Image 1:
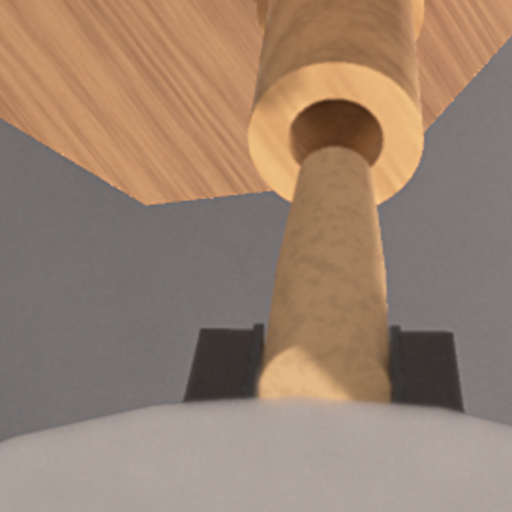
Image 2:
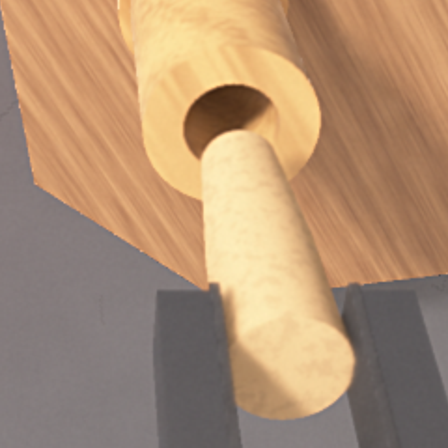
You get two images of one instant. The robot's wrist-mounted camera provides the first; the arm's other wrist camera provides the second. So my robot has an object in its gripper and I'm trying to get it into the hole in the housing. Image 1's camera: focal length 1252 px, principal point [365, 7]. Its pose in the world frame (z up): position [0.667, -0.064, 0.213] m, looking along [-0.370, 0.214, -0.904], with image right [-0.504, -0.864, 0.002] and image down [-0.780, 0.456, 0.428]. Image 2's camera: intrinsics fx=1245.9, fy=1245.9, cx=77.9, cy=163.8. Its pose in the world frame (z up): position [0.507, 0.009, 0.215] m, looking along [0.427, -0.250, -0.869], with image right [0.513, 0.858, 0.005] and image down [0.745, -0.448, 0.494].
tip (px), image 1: [335, 179]
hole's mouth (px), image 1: [335, 140]
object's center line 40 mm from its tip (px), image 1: [325, 381]
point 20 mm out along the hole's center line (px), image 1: [332, 222]
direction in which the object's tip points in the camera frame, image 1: [0.00, -0.41, 0.91]
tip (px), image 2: [239, 163]
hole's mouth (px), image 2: [231, 127]
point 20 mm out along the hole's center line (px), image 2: [248, 201]
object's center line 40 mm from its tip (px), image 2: [284, 357]
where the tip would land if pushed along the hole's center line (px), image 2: [230, 127]
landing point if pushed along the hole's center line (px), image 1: [336, 139]

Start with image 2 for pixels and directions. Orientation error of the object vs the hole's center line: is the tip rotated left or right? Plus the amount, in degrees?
0.0°

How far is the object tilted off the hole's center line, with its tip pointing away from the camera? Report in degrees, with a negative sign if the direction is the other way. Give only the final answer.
-1.3

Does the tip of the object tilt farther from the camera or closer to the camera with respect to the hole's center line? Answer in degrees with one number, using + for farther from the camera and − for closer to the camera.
-1.3
